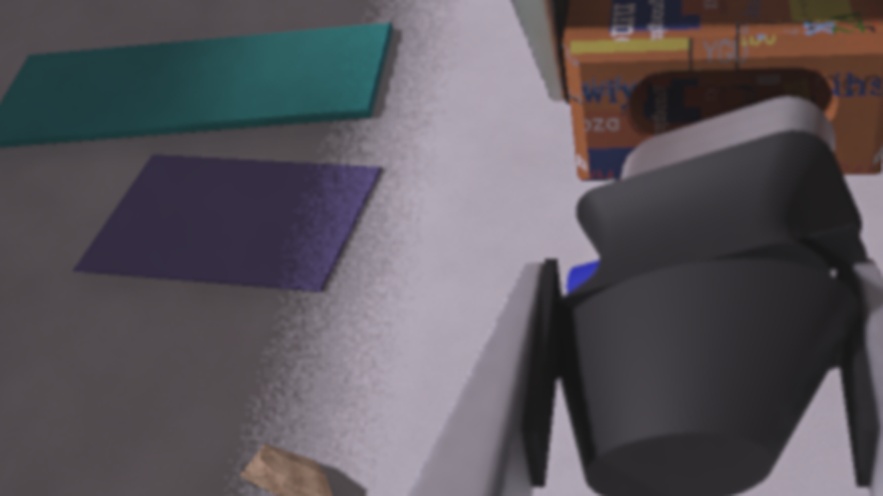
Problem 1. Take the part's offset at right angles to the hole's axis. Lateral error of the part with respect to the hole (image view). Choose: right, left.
Left
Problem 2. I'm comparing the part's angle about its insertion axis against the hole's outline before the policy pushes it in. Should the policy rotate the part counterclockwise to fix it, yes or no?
No.
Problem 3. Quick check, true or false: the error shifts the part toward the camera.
True
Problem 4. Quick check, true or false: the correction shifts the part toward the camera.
False
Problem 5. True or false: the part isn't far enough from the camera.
True
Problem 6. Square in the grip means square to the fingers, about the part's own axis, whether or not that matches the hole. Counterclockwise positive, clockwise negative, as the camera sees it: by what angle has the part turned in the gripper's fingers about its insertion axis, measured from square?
23°
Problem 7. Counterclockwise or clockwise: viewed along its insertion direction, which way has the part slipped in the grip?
It has slipped counterclockwise in the grip.
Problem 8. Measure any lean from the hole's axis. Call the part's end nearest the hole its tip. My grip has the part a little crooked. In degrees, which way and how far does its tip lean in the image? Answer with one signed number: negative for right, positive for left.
-7°
